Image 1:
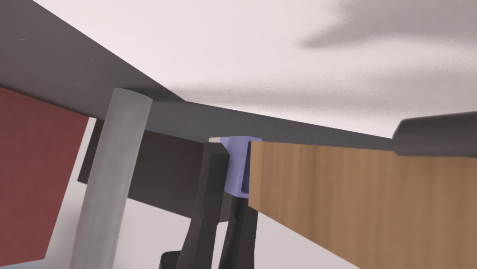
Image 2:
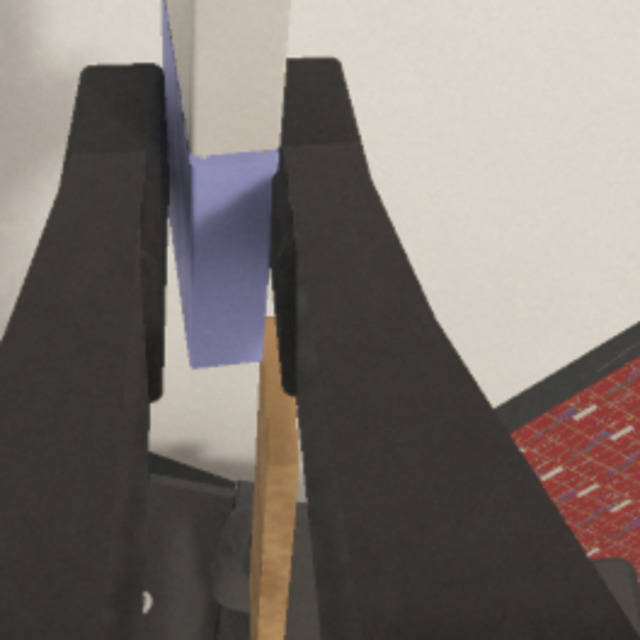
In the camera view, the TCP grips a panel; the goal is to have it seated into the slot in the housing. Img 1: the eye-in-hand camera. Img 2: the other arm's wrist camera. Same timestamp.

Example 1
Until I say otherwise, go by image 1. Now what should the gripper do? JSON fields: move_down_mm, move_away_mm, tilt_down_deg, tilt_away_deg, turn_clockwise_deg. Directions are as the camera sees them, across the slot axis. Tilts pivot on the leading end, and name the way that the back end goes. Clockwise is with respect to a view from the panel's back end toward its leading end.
{"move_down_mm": -1.9, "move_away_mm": 9.4, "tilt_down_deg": -2, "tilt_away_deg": 1, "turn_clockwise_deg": 8}
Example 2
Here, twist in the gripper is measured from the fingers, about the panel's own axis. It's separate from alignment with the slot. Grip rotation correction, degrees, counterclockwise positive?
+9°
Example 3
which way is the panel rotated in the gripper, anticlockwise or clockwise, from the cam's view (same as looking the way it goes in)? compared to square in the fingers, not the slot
clockwise
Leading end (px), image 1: [254, 173]
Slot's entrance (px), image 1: [249, 167]
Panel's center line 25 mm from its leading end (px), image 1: [289, 183]
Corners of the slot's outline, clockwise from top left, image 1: [248, 140], [258, 141], [250, 194], [240, 193]
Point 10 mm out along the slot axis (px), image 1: [259, 168]
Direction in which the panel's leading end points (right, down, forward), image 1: [-0.34, -0.01, 0.94]
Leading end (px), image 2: [279, 386]
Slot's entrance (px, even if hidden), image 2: [210, 266]
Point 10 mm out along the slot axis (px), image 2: [209, 314]
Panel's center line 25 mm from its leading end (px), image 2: [273, 481]
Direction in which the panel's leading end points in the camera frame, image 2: [0.01, -0.74, -0.68]
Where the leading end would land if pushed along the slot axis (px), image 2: [291, 269]
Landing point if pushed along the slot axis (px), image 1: [229, 167]
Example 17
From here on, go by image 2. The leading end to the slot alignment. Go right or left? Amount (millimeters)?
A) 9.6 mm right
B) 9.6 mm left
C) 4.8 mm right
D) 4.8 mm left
B
